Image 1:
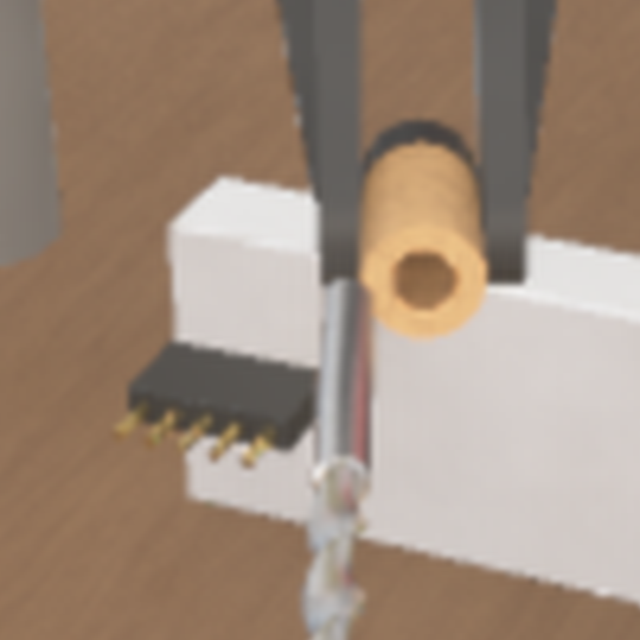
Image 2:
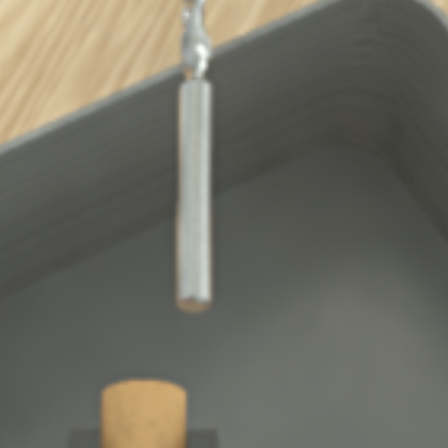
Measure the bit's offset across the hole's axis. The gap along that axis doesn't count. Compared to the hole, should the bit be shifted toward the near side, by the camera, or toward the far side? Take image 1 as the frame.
Toward the far side, 3.4 mm.
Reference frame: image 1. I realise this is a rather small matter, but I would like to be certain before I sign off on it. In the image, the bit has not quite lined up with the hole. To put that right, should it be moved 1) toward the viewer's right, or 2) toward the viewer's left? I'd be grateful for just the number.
1
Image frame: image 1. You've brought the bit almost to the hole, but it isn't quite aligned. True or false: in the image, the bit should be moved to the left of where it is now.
False
